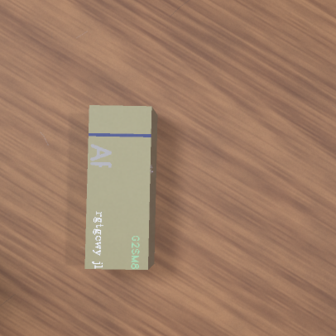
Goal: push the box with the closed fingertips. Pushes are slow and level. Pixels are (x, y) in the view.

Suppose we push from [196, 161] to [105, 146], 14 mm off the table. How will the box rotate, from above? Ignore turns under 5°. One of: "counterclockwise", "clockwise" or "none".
counterclockwise
